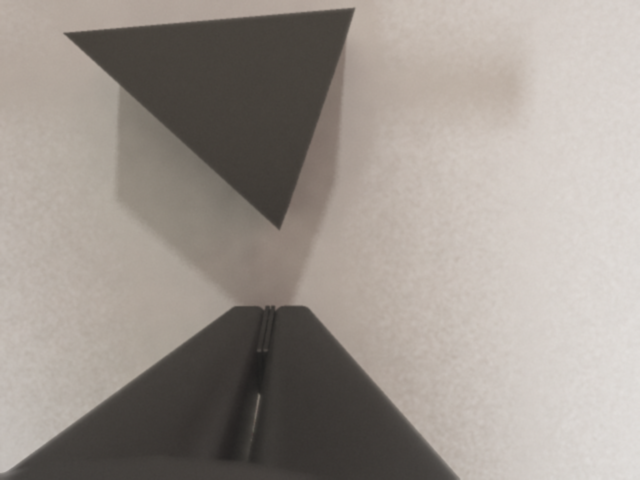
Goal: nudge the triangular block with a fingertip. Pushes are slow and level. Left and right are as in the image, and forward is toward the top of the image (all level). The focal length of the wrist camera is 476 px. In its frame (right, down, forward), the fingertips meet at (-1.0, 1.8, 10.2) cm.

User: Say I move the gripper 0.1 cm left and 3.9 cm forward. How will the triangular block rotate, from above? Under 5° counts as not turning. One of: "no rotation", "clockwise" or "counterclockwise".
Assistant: counterclockwise
